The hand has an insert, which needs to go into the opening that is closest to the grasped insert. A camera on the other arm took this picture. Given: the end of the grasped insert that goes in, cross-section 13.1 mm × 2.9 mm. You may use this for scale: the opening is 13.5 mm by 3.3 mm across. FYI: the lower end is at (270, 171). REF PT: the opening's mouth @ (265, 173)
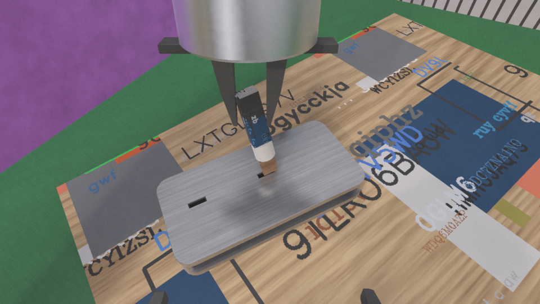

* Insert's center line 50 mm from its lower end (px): (255, 124)
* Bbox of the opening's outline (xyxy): [257, 168, 273, 177]
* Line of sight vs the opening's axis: 35°

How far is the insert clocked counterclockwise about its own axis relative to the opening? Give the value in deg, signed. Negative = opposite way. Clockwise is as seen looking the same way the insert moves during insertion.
0
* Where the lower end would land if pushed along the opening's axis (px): (270, 172)
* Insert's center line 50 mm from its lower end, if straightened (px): (266, 131)

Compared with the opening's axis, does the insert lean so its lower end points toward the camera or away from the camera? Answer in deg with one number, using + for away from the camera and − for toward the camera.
-11
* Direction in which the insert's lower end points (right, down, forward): [0.22, 0.74, 0.63]

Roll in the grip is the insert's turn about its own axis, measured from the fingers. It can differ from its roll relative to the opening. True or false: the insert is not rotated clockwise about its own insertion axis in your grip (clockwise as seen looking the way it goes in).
True
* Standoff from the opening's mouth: 1.2 mm

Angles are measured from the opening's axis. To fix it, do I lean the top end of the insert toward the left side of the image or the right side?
Right side

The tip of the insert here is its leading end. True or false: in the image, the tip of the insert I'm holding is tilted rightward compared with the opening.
True
